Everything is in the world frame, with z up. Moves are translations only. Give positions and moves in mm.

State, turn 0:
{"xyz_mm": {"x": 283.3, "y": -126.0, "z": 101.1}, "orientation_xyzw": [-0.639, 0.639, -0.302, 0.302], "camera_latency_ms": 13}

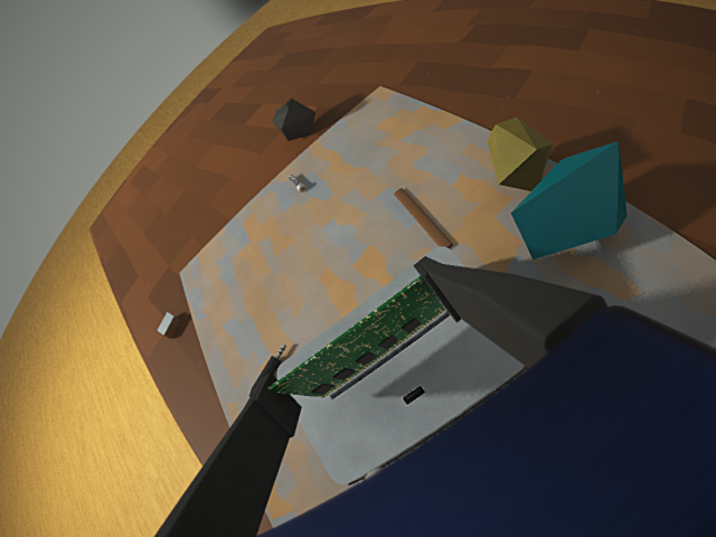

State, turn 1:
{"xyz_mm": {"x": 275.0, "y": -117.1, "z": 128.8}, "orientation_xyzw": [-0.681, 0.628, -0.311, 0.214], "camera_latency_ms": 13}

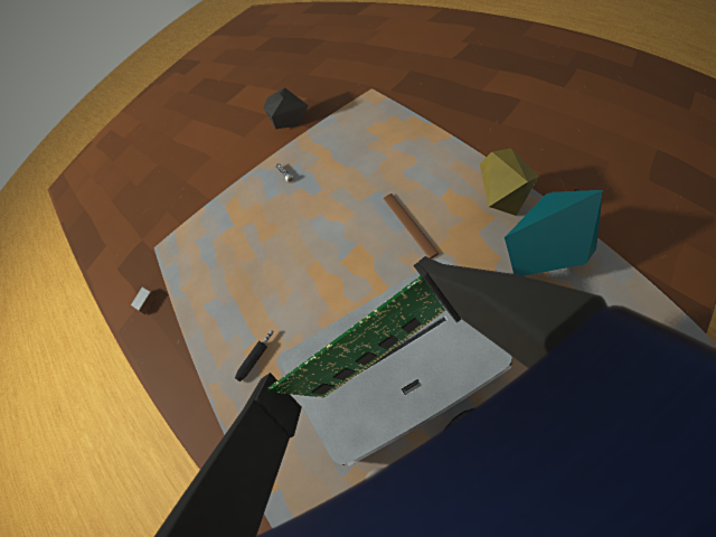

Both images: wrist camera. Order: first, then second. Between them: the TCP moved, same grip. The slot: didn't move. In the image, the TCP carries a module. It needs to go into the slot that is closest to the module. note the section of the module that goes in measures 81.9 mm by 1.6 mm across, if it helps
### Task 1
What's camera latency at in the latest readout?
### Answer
13 ms

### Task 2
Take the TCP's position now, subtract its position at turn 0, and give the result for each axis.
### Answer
{"x": -8.3, "y": 8.9, "z": 27.7}
